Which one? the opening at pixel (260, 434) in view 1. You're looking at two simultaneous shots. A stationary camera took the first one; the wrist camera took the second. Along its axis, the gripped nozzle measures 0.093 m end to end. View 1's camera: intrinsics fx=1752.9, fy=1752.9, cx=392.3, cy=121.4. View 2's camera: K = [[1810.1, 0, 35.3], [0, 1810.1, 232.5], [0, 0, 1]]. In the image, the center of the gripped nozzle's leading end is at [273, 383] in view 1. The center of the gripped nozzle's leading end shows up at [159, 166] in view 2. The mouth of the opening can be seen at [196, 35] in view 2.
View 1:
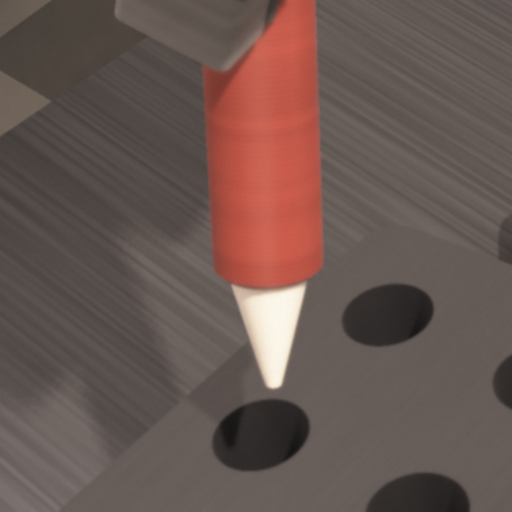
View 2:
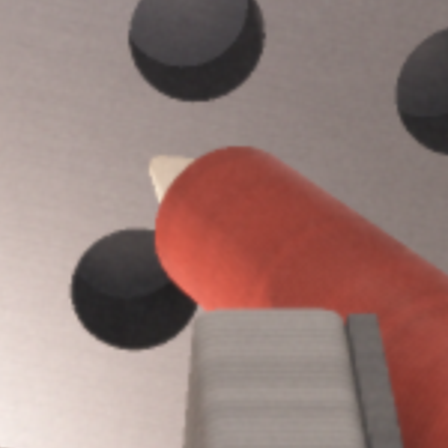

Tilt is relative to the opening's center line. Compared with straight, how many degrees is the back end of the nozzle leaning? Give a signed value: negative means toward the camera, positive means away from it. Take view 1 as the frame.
+12°
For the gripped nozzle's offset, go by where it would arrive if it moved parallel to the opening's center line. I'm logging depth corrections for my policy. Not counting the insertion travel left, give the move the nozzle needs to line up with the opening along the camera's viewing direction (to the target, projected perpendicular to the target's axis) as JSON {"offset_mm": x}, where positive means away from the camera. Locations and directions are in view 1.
{"offset_mm": 9.6}
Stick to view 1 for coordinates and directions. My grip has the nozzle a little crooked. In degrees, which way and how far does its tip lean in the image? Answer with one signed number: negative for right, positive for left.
12°
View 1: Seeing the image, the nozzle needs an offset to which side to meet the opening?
The left
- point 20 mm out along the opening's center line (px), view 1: [229, 328]
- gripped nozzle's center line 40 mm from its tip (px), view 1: [261, 95]
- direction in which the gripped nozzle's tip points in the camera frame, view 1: [0.01, 0.94, 0.35]
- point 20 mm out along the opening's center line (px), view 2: [215, 81]
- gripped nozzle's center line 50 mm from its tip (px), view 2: [408, 368]
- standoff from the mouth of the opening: 16.7 mm
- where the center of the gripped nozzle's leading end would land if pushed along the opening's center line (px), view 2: [149, 121]
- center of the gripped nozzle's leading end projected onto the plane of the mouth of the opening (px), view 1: [299, 473]
